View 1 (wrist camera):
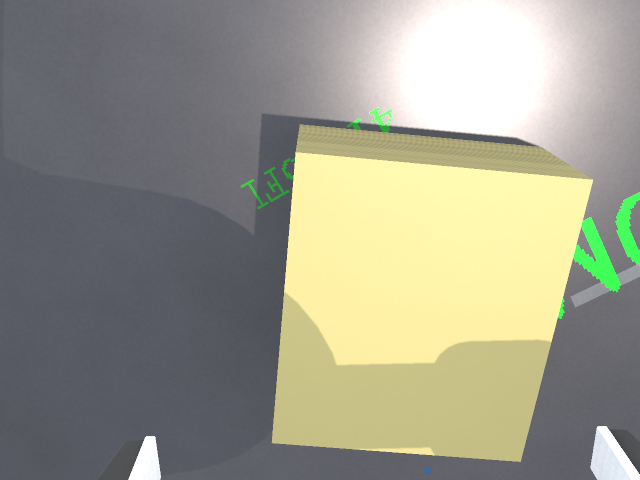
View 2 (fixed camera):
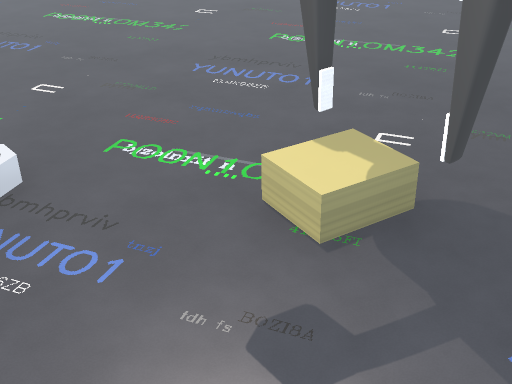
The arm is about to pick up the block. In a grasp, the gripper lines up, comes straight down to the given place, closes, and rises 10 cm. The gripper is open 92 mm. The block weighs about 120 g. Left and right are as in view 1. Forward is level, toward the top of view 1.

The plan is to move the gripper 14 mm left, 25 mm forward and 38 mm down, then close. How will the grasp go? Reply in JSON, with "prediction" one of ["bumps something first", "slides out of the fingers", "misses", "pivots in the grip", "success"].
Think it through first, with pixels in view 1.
Open fingertips: (131, 275) and (492, 267)
Their height above the table: 7 mm
Way in: a finger hits the block at (531, 290).
Answer: {"prediction": "bumps something first"}
